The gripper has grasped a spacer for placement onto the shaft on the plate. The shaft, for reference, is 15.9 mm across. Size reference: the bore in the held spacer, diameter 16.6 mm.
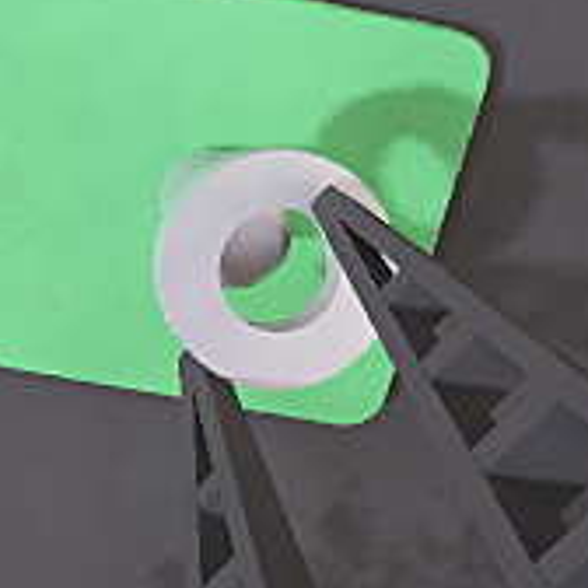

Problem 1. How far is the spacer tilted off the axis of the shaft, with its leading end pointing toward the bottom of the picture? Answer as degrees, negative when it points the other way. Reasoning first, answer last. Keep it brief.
Leading end at (268, 262)
10 mm back along its center line: (295, 281)
If it were straight, that would be at (292, 295)
The difference has a component of 13.5 px toward the top of the picture
At about 7.22 px/mm, that's 13.5 / 7.22 = 1.9 mm
Its back end leans asin(1.9 / 10) = 11° that way, so its leading end points toward the bottom of the picture
So: +11

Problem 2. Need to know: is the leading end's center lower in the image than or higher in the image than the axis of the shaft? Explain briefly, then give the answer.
Leading end at (268, 262), shaft at (241, 244)
Gap along the axis ≈ 8.9 mm
Pushed straight on, it lands at (249, 236)
Its miss has a component of 8.4 px toward the top of the picture
Scale that way ≈ 6.46 px/mm
Offset = 8.4 / 6.46 = 1.3 mm
So: higher

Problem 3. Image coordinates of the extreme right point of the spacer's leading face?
(382, 260)

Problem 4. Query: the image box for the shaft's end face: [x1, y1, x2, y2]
[201, 206, 282, 282]

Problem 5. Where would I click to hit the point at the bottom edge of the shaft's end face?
(239, 282)
